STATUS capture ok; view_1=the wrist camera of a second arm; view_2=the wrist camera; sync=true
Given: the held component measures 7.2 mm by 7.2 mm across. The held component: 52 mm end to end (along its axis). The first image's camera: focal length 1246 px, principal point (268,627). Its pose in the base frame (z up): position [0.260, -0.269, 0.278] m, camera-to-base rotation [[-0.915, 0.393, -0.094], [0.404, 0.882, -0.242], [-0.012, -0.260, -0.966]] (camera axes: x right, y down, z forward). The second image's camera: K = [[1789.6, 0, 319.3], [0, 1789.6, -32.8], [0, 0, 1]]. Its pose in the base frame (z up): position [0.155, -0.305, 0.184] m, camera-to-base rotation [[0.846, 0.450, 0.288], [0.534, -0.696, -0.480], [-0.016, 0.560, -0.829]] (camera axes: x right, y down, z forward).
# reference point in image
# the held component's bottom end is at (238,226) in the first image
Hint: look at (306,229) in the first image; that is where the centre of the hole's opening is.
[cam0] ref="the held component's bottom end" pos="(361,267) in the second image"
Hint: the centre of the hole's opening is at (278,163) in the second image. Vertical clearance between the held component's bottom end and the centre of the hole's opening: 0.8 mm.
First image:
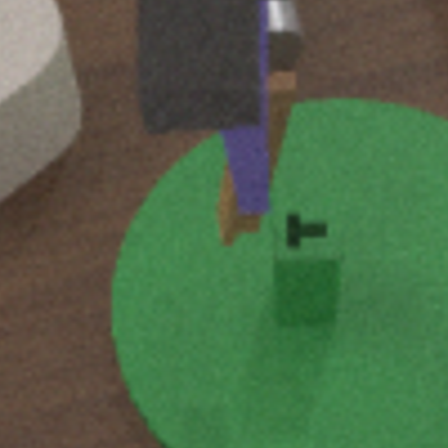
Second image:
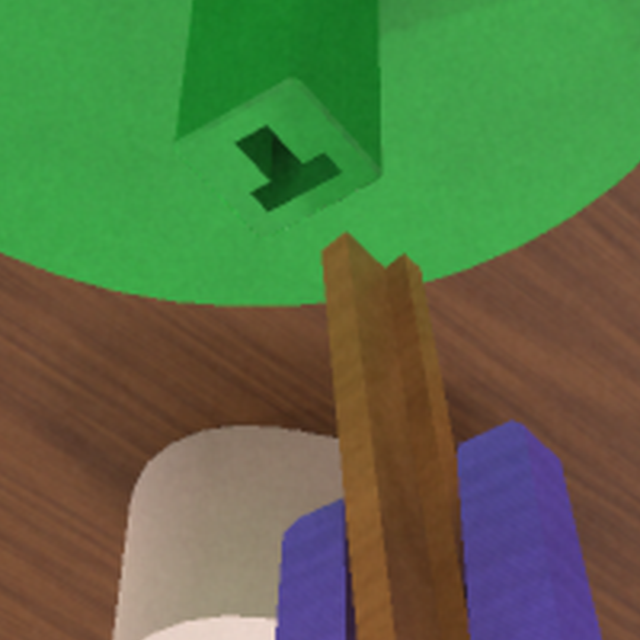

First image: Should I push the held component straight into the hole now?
Not yet. Tilt the held component's rear end 7° left and 10° away from the camera, pivoting on its tip. Roll it 6° clockwise, as seen from its rear end. Shift the held component 12.8 mm right. Then guide it straight in.
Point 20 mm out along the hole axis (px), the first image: (308,164)
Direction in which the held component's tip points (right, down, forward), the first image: [-0.12, 0.09, 0.99]
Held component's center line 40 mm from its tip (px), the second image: (404,598)
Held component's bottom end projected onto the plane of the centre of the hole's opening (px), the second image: (361,260)
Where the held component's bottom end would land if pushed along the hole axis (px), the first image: (238,229)
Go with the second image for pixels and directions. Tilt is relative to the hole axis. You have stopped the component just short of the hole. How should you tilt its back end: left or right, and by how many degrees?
Left, 3°
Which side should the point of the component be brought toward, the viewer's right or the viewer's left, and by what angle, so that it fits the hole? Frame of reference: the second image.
The viewer's right, 3°
